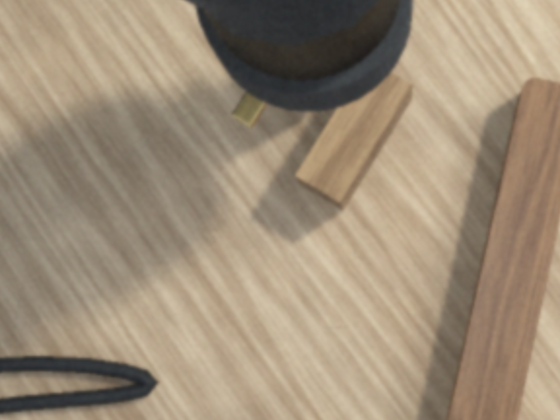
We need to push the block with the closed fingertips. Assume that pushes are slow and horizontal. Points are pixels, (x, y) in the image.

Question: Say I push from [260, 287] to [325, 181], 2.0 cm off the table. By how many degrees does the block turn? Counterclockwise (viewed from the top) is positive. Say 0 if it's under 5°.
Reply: 0

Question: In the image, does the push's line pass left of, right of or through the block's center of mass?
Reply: Through it

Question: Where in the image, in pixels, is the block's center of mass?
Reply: [355, 136]

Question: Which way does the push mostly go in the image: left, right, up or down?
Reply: up
